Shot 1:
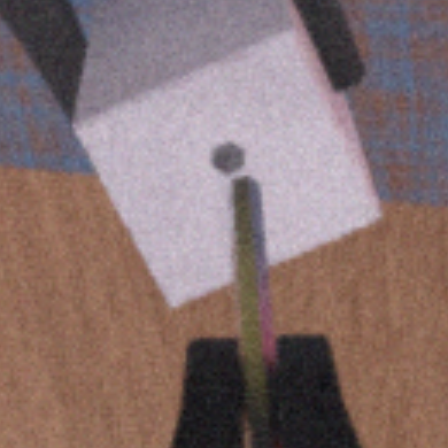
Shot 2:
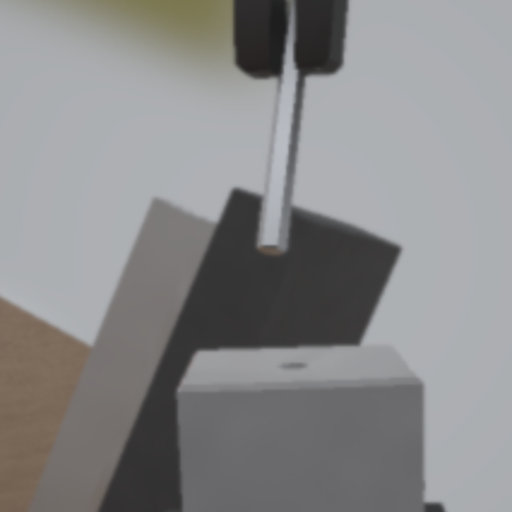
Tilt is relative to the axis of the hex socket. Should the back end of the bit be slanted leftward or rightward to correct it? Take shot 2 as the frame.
It should be slanted leftward.
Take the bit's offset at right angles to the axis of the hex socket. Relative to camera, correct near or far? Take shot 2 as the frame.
Far
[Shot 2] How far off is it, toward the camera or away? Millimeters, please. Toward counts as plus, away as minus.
+2.1 mm
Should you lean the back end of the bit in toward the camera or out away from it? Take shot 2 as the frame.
toward
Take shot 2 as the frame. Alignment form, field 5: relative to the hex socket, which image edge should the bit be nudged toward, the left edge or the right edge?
Right edge
